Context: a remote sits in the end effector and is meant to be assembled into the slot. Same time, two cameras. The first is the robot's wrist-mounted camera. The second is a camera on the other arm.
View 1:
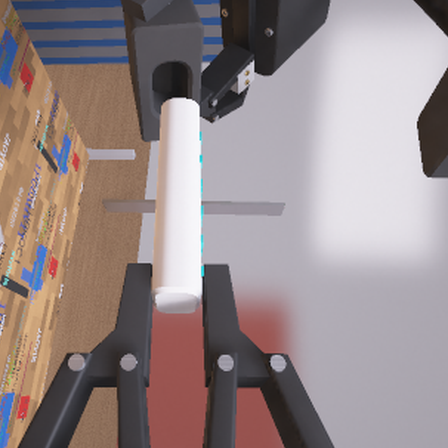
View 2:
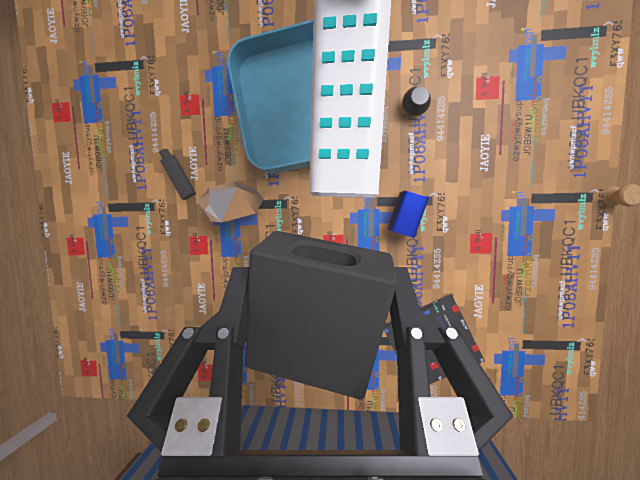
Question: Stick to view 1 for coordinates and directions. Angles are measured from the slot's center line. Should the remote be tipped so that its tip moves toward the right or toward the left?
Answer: Its tip should move toward the left.
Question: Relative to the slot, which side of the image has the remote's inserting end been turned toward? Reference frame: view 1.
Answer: Right
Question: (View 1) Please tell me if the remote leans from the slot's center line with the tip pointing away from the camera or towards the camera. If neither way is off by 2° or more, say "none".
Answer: towards
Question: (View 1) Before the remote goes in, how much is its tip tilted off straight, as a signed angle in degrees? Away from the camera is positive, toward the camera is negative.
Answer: -6°
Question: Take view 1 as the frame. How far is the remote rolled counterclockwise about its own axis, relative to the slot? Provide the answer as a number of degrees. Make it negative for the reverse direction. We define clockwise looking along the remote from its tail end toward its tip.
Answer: 1
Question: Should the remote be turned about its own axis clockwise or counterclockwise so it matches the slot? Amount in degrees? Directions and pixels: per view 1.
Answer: clockwise, 1°
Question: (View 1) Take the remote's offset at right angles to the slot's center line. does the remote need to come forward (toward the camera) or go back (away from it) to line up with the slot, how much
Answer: back, 4.3 mm
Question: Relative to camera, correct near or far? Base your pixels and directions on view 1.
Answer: Far
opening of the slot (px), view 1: (171, 92)
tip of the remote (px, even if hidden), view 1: (180, 120)
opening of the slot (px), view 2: (324, 251)
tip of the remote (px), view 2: (343, 197)
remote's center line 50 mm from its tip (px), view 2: (348, 75)
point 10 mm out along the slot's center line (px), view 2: (327, 232)
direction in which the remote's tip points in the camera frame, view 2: [-0.03, 0.99, 0.15]
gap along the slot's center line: 27.9 mm
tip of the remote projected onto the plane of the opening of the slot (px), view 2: (333, 253)
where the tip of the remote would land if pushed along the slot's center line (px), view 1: (170, 85)
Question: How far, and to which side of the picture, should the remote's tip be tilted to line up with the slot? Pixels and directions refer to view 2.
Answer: 7° to the left
